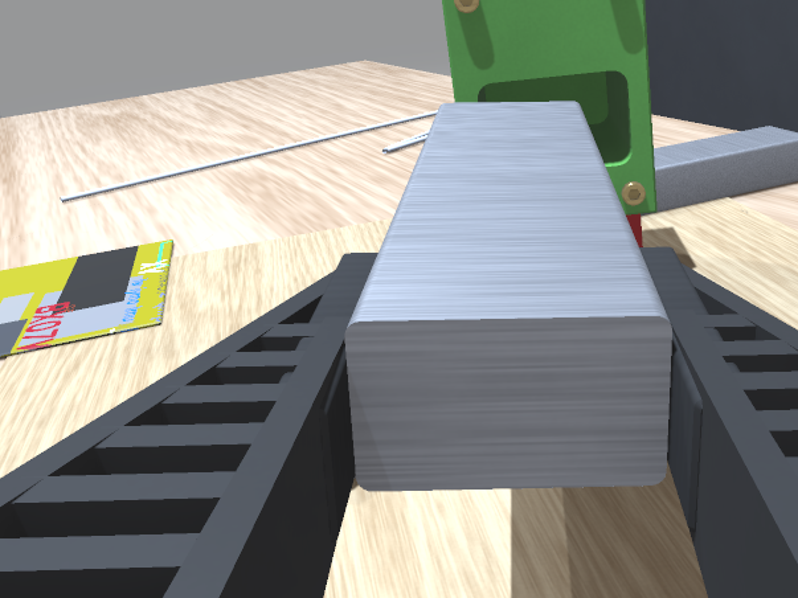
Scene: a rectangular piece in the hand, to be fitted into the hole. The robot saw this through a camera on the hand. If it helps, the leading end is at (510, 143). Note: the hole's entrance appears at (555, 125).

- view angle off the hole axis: 12°
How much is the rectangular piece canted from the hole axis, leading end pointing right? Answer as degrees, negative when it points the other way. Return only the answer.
0
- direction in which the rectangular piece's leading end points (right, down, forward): [-0.02, -0.31, 0.95]
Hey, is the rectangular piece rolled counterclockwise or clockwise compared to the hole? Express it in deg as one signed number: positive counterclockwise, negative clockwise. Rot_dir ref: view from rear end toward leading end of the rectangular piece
-5
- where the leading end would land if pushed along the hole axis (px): (509, 131)
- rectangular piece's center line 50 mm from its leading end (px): (510, 210)
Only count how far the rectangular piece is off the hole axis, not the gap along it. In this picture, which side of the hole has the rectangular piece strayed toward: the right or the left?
It has strayed toward the left.
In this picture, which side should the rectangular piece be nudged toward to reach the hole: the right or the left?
It should be nudged toward the right.
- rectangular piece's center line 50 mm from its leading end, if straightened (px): (512, 210)
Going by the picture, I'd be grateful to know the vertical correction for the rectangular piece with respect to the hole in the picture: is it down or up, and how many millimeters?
Up, 1 mm
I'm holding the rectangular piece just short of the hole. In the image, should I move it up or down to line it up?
up
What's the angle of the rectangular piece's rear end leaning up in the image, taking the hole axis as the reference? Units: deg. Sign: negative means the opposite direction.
0
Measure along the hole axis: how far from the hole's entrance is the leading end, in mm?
Can't tell exactly when looking along the axis: roughly 4 to 25 mm. A side view would settle it.
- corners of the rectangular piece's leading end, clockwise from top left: (438, 103), (580, 101), (580, 183), (441, 185)
